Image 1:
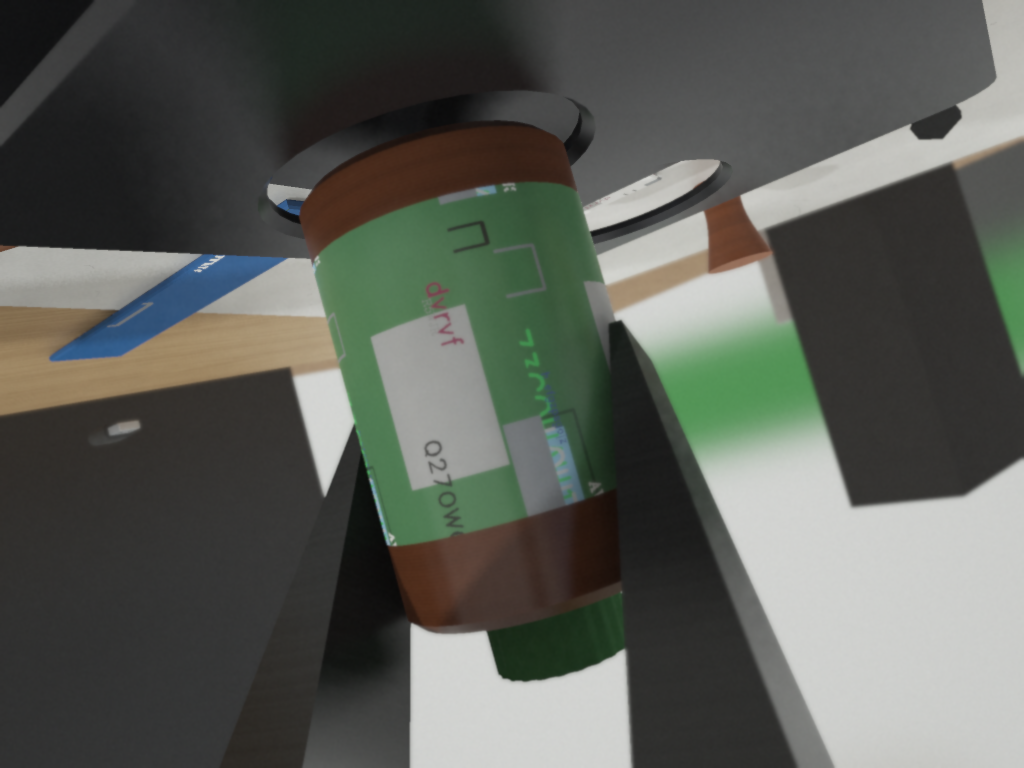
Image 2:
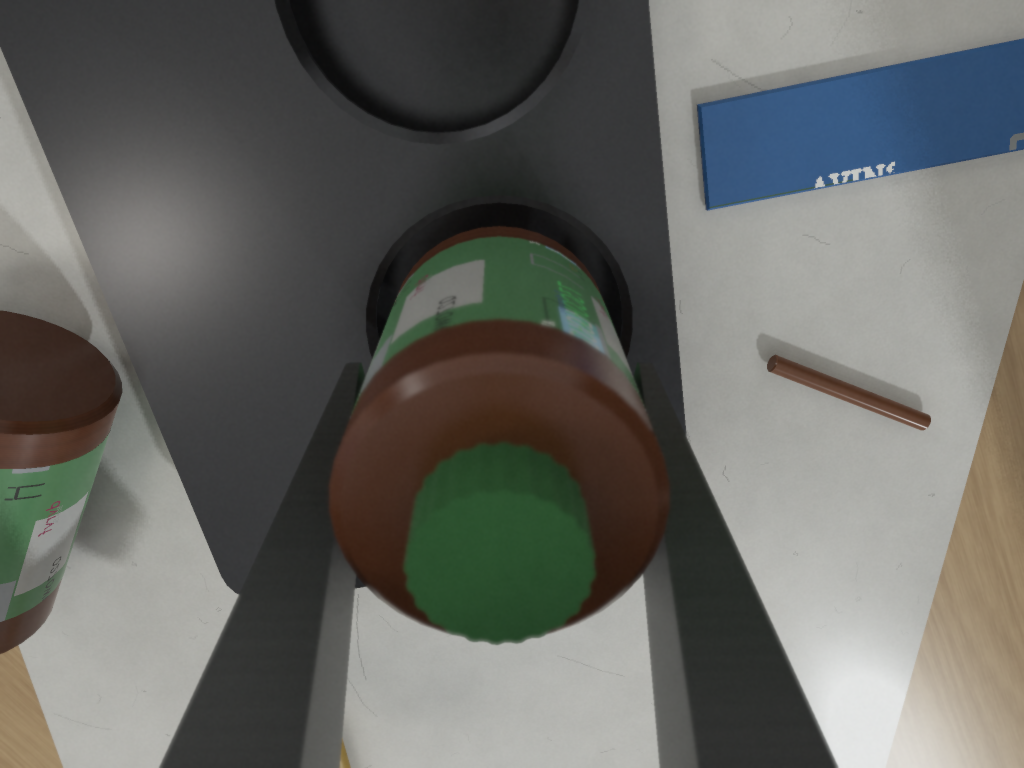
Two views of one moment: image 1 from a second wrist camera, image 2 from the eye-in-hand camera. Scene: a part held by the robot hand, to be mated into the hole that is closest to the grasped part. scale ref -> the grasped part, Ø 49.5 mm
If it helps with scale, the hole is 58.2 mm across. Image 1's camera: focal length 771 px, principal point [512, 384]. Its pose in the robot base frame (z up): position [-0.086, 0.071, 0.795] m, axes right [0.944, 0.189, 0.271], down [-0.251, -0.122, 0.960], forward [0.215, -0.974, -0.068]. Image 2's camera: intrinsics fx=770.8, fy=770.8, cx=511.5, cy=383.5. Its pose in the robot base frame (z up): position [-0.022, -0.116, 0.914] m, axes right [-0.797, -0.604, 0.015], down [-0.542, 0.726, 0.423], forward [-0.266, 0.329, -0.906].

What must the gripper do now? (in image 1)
It's lined up and straight, so slide it straight in.

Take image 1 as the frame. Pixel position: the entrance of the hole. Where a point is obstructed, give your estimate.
[431, 179]

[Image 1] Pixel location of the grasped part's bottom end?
[432, 180]

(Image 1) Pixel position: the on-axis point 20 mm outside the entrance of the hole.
[460, 283]

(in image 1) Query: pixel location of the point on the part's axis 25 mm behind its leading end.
[469, 311]

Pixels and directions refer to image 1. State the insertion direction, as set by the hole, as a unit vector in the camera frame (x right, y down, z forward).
[-0.27, -0.96, 0.07]

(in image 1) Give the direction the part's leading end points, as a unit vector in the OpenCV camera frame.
[-0.27, -0.96, 0.06]

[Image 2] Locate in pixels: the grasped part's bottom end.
[499, 329]

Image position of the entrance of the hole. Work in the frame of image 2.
[499, 329]

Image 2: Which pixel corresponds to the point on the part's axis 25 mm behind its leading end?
[499, 373]

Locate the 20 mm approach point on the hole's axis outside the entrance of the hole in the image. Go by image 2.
[499, 364]

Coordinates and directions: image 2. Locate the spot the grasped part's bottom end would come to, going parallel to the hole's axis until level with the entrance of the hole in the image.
[499, 329]

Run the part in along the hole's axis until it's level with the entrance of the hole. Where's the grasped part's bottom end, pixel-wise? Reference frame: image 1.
[431, 179]

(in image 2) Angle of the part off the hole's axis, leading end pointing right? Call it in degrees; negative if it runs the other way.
0.0
